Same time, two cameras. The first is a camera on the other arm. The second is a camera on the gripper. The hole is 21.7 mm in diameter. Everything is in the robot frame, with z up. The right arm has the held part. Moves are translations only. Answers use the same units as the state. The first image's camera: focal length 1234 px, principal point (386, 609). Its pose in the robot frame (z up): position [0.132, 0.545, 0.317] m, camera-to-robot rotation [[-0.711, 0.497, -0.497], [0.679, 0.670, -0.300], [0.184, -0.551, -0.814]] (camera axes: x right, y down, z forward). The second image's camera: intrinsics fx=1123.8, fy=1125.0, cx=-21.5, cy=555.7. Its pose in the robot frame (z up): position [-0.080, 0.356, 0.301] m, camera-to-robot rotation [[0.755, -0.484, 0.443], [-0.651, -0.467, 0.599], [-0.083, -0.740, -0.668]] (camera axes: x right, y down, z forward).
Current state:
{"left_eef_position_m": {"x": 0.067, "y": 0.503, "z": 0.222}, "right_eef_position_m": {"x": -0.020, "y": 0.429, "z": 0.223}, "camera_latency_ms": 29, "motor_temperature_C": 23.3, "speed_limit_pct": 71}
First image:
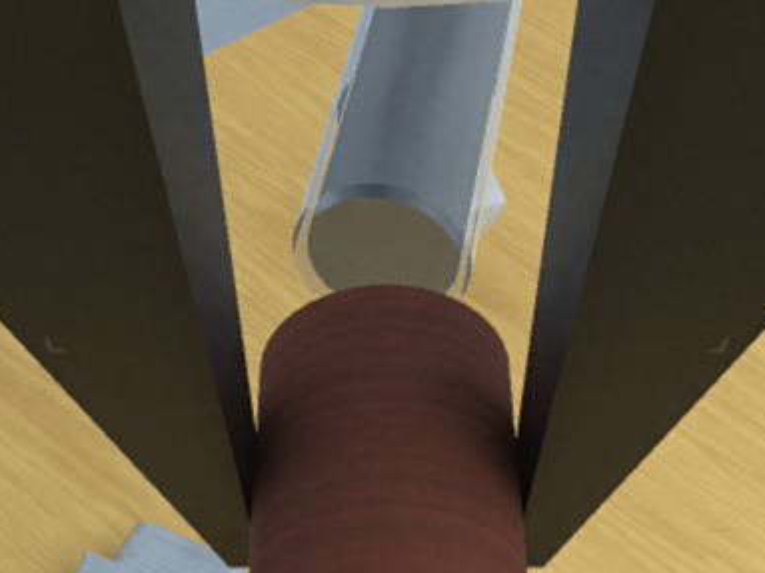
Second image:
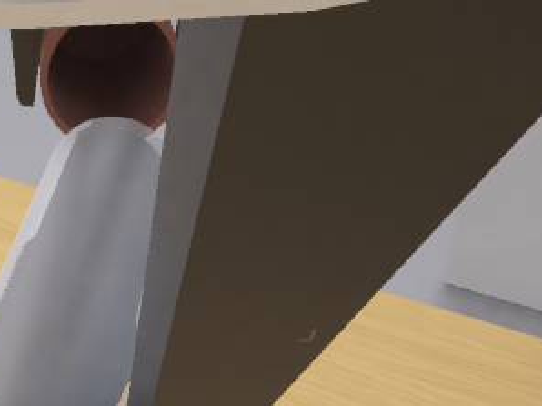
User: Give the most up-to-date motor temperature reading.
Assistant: 23.3 C

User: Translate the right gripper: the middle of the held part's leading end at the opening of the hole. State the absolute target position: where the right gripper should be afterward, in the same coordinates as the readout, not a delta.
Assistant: {"x": -0.002, "y": 0.446, "z": 0.230}
